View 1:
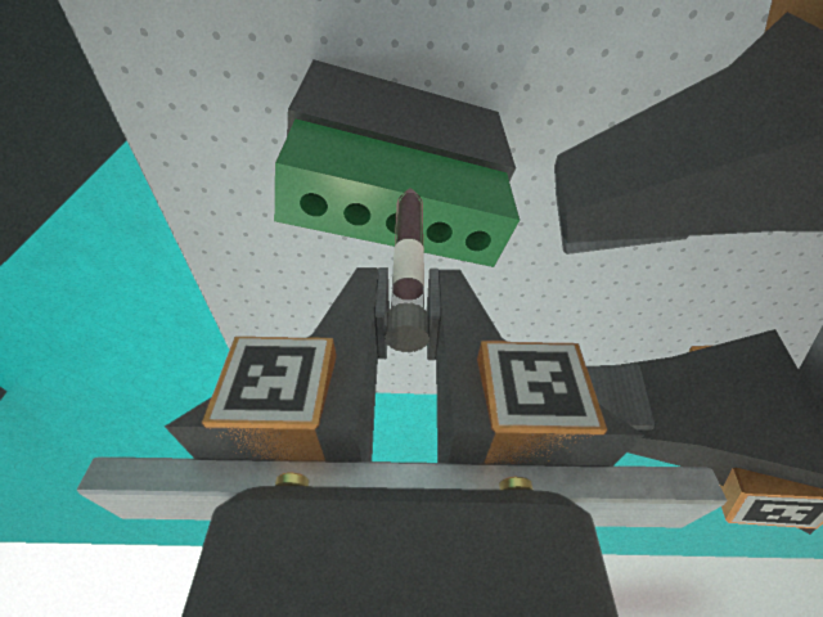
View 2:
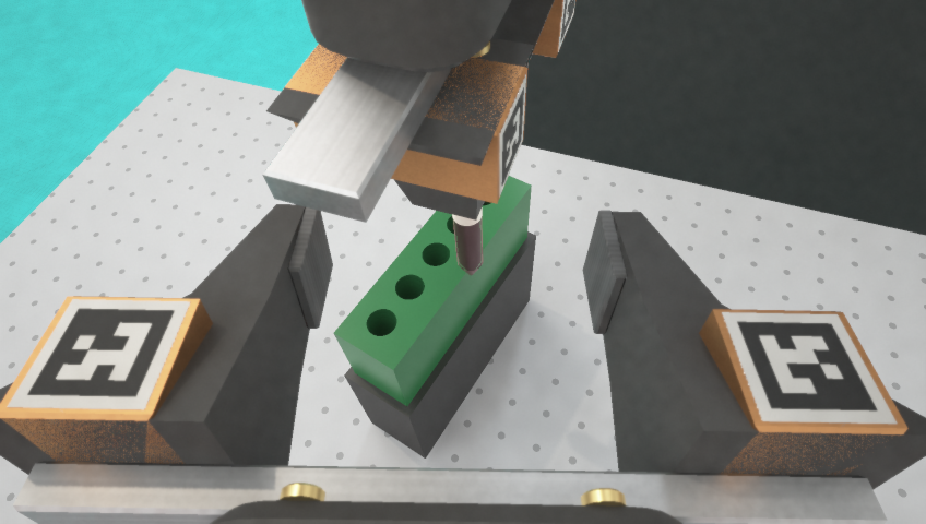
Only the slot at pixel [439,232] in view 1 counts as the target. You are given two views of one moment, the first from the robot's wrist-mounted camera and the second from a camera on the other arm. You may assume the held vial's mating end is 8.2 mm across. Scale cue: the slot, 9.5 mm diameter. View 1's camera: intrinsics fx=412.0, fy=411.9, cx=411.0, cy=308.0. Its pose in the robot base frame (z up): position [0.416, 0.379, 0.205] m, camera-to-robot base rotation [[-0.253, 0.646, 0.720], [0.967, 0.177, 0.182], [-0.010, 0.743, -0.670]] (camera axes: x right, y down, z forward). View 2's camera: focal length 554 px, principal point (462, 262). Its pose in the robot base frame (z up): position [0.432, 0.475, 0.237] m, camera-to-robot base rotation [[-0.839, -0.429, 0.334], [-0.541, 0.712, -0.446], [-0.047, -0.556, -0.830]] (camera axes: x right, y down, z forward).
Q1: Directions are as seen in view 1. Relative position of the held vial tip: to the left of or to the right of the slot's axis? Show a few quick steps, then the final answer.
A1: Tip at (410, 191), slot at (439, 232)
Gap along the axis ≈ 0.6 mm
Pushed straight in, it lands at (410, 190)
Its miss has a component of 28.1 px to the left
Scale that way ≈ 2.9 px/mm
Offset = 28.1 / 2.9 = 9.7 mm
Answer: left

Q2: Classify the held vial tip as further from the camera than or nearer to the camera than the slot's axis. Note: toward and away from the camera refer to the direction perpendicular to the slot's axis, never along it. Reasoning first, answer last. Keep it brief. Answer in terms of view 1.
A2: View 1: tip at (410, 191), slot at (439, 232)
View 2: tip at (471, 272), slot at (409, 287)
Let g be the gap along the axis, d the offset away from view 1's camera, and s the offset to the right in view 1
s ≈ -9.7 mm
In view 1 it looks -14.1 mm out along the axis: 0.61 g + 0.79 d + 0.04 s = -14.1
In view 2 it looks 20.3 mm across the axis (right is positive): -0.86 d - 0.5 s = 20.3
Solving: g = 0.8 mm, d = -18.0 mm
Answer: nearer
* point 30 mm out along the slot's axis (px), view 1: (442, 292)
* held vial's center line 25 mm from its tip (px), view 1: (409, 238)
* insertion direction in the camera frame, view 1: [0.01, -0.74, 0.67]
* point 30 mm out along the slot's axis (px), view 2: (396, 231)
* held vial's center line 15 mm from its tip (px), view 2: (469, 245)
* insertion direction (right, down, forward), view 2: [0.05, 0.56, 0.83]
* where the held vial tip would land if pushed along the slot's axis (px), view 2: (471, 273)
